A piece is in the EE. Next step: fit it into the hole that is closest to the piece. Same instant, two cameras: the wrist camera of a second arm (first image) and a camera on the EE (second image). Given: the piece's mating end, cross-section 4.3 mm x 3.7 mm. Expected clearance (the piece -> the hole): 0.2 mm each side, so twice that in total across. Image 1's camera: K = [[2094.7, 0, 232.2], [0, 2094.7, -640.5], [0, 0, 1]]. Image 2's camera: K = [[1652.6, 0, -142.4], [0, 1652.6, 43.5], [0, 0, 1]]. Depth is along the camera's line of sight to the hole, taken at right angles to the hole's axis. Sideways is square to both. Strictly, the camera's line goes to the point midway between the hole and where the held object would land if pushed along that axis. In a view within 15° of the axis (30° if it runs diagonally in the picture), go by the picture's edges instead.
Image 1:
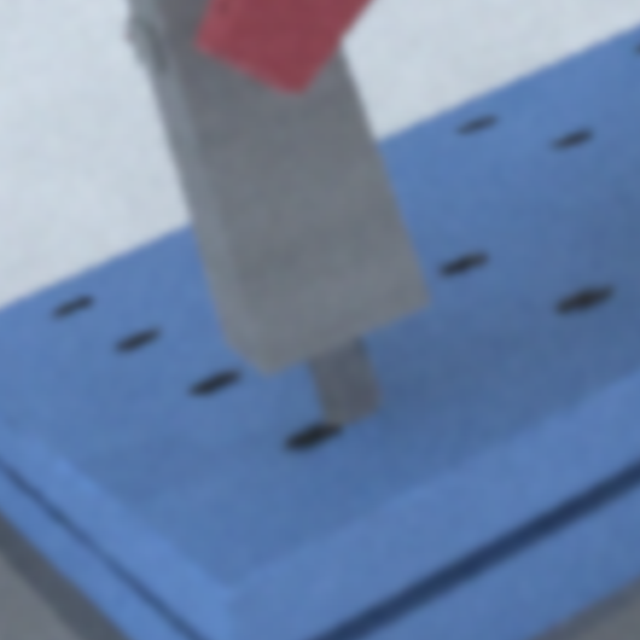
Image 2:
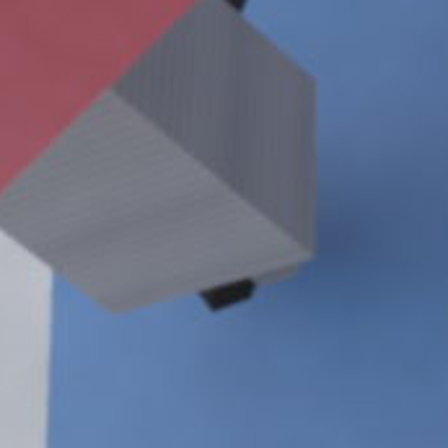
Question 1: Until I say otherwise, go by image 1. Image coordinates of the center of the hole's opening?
(313, 435)
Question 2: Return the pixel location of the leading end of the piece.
(355, 412)
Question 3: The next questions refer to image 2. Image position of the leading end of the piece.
(279, 252)
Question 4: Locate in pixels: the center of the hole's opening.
(230, 272)
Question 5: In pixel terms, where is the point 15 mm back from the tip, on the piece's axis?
(104, 110)
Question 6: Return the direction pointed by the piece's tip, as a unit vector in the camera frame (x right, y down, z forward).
[0.70, 0.53, 0.48]
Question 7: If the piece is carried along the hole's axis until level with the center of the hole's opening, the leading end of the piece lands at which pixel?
(281, 254)
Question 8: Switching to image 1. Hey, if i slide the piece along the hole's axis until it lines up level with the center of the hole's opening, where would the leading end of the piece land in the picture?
(355, 415)
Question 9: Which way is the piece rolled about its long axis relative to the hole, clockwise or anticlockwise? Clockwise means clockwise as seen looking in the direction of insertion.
clockwise
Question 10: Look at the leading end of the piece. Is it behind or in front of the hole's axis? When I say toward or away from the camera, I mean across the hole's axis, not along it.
behind
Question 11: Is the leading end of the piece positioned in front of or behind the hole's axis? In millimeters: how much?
behind, 0.9 mm
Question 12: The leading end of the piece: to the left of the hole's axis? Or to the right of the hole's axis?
right
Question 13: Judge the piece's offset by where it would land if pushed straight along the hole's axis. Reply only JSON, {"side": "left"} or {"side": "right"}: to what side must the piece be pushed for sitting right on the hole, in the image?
{"side": "left"}
